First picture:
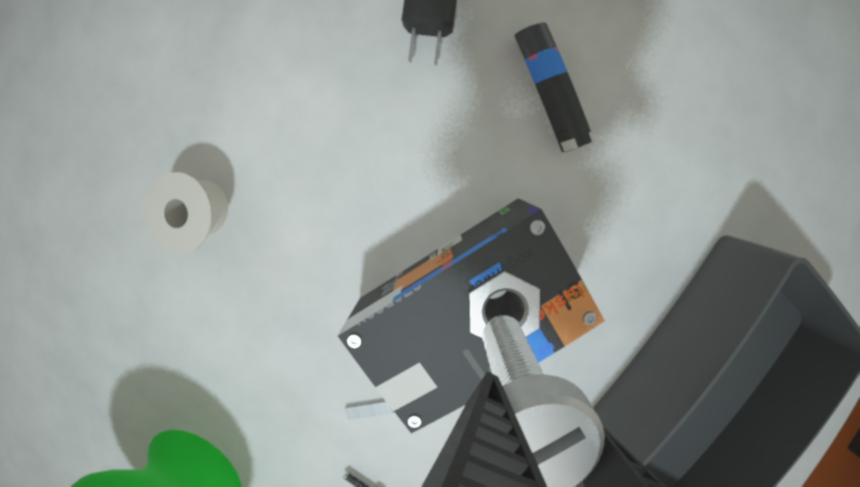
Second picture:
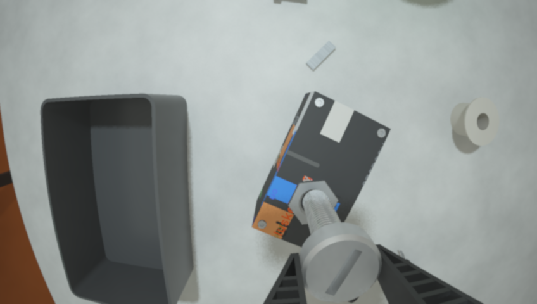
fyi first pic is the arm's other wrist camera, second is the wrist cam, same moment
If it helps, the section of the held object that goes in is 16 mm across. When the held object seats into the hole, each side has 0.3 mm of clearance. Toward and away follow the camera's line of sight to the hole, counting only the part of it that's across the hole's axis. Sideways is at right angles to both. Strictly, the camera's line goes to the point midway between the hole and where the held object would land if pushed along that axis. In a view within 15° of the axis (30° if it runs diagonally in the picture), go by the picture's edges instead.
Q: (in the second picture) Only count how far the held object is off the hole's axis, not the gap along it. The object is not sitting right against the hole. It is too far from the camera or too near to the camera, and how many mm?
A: Too near to the camera, by 5.5 mm.
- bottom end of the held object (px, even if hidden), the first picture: (502, 334)
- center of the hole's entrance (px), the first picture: (505, 311)
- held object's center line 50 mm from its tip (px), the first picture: (523, 394)
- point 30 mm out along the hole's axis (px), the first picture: (516, 337)
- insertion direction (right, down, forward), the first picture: [0.02, -0.17, 0.99]
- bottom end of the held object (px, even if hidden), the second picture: (315, 201)
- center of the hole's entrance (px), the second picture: (313, 203)
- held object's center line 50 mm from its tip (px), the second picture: (329, 237)
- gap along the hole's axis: 12.5 mm
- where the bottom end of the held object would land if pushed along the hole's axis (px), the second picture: (313, 195)
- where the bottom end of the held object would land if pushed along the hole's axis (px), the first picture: (498, 323)
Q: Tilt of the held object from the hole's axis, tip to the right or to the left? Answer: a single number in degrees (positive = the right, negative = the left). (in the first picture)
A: 0
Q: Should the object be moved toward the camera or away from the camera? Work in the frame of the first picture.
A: toward the camera
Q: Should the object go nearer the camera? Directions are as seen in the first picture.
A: Yes
